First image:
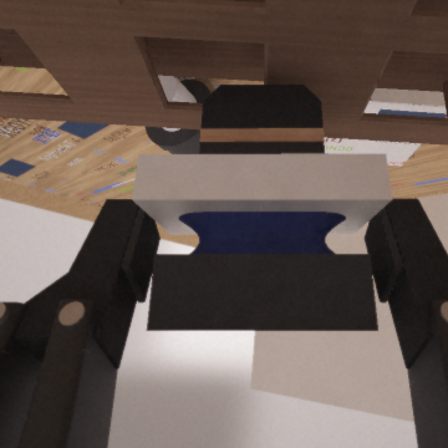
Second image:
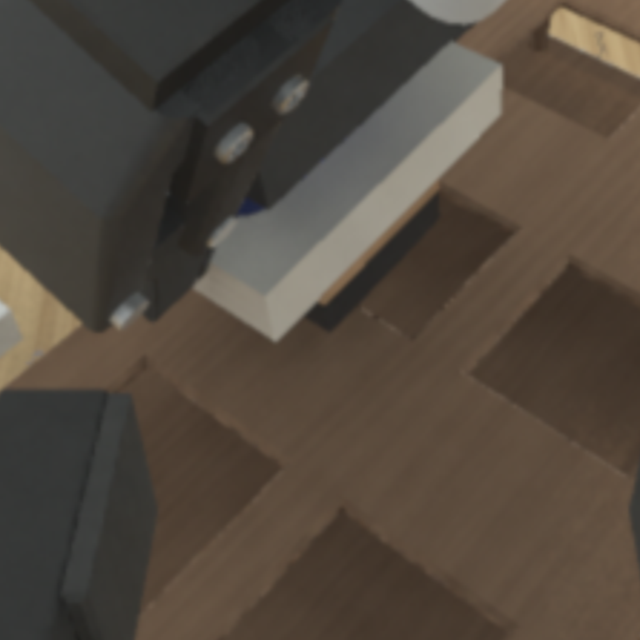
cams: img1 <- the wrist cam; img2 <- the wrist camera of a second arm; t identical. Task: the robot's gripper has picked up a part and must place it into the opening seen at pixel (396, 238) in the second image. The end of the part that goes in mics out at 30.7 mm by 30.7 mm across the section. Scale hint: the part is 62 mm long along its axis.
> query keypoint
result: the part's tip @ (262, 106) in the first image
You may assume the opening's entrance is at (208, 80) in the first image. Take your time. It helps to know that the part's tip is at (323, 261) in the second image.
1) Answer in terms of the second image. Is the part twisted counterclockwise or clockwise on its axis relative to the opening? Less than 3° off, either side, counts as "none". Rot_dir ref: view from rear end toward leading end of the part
none
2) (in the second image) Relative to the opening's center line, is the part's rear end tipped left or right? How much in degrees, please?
left, 4°
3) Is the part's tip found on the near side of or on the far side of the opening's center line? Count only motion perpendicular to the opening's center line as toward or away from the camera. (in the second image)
near side
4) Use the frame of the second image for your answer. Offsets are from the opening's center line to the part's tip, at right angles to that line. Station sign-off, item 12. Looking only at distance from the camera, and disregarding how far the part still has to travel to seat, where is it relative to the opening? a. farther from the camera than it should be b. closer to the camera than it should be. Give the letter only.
b
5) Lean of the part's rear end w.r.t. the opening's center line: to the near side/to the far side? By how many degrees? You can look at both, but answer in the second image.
near side, 2°
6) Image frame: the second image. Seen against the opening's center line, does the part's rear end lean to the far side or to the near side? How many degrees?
near side, 2°
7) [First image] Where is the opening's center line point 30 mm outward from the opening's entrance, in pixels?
(195, 172)
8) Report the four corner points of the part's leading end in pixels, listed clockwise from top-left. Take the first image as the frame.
(220, 84), (303, 84), (296, 123), (227, 124)
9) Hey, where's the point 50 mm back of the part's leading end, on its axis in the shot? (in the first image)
(262, 277)
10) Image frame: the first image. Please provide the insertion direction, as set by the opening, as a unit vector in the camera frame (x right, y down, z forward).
[0.07, -0.91, 0.41]
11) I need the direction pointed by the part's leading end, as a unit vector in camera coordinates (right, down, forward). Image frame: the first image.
[0.00, -0.92, 0.38]
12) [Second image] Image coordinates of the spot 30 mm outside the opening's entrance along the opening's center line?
(397, 121)
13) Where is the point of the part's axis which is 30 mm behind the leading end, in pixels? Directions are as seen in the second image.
(303, 145)
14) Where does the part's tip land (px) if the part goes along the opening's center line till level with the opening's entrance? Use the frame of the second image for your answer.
(324, 279)
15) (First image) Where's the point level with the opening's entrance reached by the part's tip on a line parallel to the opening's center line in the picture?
(263, 91)
